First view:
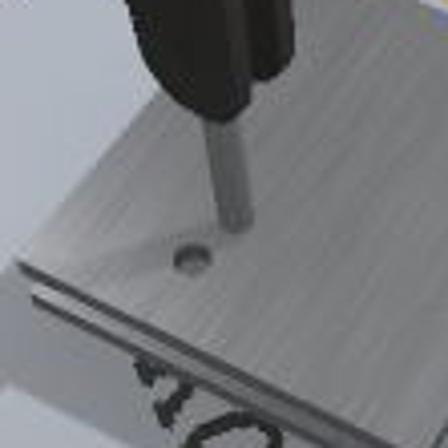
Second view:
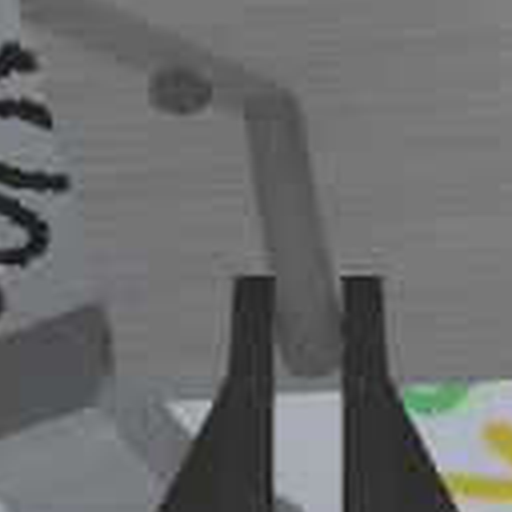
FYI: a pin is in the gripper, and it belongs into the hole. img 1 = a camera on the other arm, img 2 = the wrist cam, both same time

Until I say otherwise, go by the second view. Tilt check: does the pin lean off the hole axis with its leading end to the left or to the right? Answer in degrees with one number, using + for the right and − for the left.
-6
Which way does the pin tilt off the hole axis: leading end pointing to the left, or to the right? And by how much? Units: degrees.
Left, 6 deg
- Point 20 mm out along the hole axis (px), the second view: [168, 278]
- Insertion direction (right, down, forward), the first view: [-0.03, 0.49, 0.87]
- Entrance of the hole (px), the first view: [192, 259]
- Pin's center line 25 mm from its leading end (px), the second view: [309, 324]
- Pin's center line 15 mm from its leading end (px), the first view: [222, 130]
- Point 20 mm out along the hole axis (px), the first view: [171, 159]
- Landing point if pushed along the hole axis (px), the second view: [273, 104]
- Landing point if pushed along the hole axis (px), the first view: [237, 226]
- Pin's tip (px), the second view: [273, 114]
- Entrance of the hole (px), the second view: [179, 92]
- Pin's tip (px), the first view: [236, 220]
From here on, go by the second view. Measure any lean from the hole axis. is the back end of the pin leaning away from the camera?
no
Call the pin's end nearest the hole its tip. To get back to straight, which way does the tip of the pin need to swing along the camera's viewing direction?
Toward the camera
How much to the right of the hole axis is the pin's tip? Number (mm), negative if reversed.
8
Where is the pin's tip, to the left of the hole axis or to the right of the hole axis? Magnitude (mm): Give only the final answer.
Right, 8 mm
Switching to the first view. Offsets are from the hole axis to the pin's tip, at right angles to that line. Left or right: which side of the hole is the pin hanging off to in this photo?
right
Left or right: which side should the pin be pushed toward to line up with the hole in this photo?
left
